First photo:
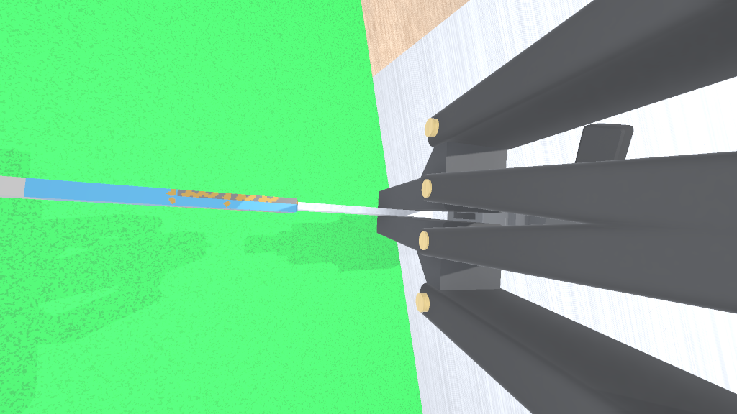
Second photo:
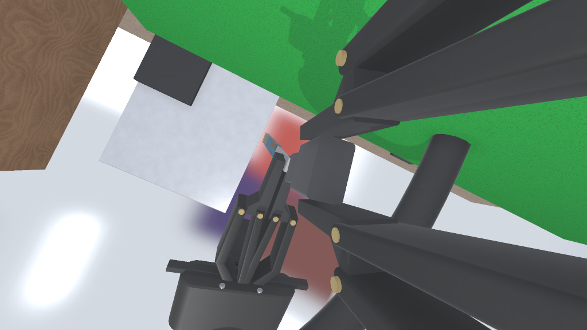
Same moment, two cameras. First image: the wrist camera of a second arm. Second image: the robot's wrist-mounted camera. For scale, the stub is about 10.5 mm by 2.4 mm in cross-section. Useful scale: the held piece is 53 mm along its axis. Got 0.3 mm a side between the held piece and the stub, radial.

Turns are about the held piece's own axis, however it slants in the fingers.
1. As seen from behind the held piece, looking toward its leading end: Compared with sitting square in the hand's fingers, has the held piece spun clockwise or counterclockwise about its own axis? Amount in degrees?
Clockwise, 13°

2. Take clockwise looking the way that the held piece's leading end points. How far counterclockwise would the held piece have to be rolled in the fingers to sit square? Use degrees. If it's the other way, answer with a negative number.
+13

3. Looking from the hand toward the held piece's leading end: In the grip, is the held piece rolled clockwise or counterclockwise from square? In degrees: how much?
Clockwise, 13°

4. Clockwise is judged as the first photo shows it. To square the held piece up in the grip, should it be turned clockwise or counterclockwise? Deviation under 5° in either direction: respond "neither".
Clockwise

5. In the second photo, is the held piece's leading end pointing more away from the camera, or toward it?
Away
